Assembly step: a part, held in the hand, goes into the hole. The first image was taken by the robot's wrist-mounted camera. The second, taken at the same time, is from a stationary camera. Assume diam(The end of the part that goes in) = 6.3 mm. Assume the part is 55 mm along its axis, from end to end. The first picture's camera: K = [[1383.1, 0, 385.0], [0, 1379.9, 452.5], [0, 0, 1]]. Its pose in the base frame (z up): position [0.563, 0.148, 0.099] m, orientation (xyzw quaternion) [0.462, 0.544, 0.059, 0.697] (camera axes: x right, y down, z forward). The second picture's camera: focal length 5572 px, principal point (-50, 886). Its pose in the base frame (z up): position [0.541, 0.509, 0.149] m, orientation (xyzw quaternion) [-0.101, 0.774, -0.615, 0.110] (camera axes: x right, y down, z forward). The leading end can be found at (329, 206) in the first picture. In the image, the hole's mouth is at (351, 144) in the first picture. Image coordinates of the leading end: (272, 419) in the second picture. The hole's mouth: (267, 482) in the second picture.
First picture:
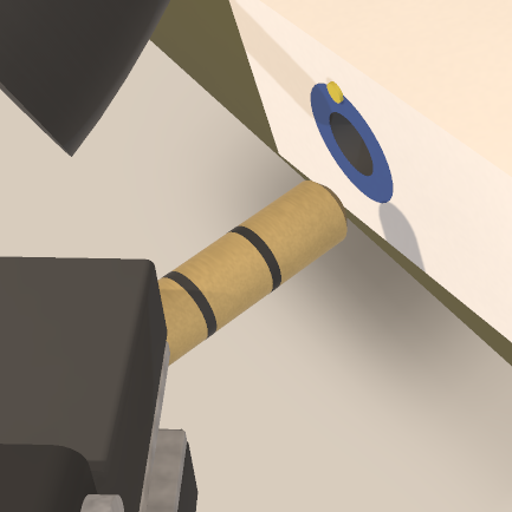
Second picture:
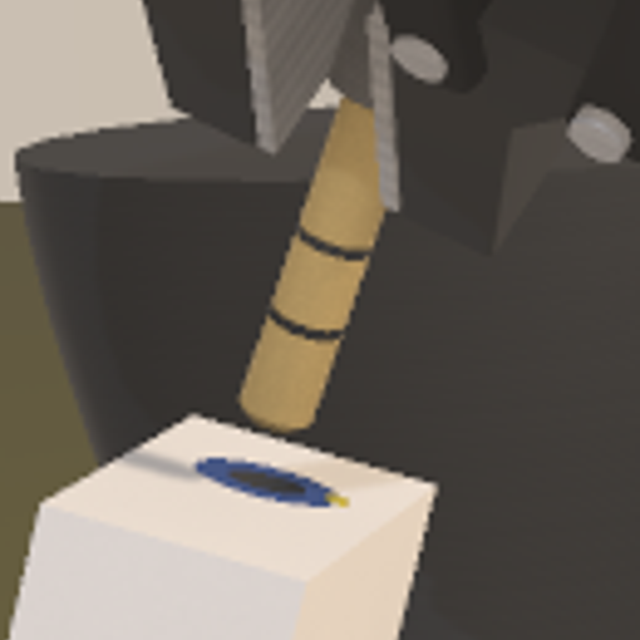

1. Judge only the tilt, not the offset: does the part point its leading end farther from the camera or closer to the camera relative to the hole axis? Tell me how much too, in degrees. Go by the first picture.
farther, 12 degrees
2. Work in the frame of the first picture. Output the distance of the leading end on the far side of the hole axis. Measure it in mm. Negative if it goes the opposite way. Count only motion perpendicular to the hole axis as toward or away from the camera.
-4.4
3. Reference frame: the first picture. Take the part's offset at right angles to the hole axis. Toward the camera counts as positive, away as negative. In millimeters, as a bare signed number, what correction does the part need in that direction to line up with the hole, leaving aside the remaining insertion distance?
-4.4
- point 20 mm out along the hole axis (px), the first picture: (175, 256)
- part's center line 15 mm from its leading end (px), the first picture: (204, 294)
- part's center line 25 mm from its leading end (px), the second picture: (365, 148)
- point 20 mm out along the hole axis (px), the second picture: (323, 254)
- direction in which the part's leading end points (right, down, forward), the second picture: [-0.27, 0.84, 0.47]
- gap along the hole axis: 6.6 mm
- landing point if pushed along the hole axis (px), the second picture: (253, 494)
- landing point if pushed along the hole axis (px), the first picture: (386, 168)
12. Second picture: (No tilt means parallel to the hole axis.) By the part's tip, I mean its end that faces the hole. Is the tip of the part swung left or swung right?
It's swung left.
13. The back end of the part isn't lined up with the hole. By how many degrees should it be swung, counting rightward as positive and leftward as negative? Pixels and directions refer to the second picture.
-5°
